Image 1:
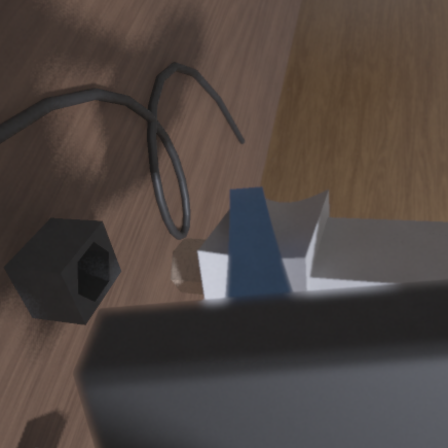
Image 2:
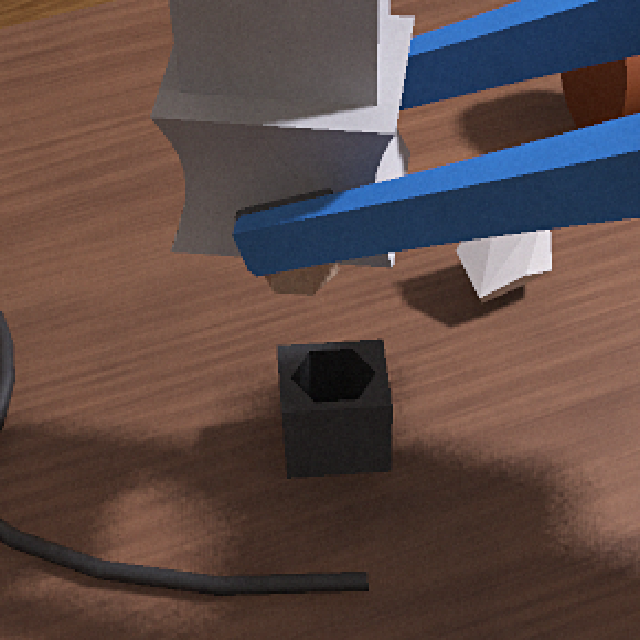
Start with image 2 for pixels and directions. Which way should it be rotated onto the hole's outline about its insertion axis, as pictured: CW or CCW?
CCW
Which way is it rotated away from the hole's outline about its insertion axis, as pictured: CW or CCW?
CW
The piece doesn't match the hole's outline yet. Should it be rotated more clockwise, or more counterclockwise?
It should be rotated more counterclockwise.
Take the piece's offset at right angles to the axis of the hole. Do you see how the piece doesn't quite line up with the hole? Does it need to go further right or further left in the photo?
It needs to go further right.
